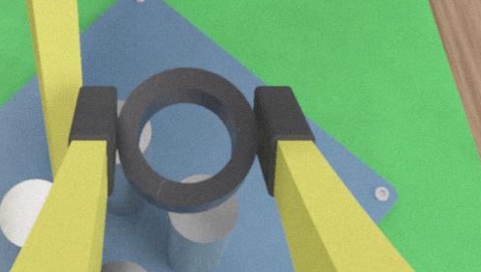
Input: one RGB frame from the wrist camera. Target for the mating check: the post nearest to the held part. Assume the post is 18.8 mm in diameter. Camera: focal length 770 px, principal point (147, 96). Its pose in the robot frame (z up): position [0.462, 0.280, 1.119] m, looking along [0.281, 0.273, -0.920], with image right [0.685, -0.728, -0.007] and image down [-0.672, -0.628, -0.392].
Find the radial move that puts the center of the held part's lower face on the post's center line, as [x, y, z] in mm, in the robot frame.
[2.0, -6.8, 0.0]

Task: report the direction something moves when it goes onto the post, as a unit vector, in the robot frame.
[0.00, 0.00, -1.00]

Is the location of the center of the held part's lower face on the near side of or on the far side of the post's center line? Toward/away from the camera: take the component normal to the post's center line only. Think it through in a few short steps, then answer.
Bottom at (185, 147), post at (203, 208)
Gap along the axis ≈ 40.2 mm
Pushed straight on, it lands at (179, 196)
Its miss has a component of 6.9 px to the far side
Scale that way ≈ 3.63 px/mm
Offset = 6.9 / 3.63 = 1.9 mm
Answer: far side

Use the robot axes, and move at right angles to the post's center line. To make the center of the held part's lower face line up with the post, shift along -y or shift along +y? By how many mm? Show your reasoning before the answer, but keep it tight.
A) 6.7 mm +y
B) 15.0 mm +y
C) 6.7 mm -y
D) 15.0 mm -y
Move right ≈ 6.8 mm, along [0.54, -0.84, 0.00]
Move to the far side ≈ -1.9 mm, along [0.84, 0.54, 0.00]
y: 6.8 × -0.84 + -1.9 × 0.54 = -6.7 mm
Answer: C

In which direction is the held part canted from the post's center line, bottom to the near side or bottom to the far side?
far side

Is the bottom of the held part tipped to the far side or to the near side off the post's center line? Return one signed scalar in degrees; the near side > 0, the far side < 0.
-6

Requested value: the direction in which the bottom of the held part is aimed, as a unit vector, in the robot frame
[0.08, 0.06, -1.00]

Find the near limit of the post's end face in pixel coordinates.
(197, 242)

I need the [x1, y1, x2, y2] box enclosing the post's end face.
[168, 174, 238, 242]

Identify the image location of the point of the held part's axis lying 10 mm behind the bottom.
(186, 135)

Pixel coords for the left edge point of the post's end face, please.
(168, 201)

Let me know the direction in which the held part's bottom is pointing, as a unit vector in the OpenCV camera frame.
[0.01, 0.30, 0.95]
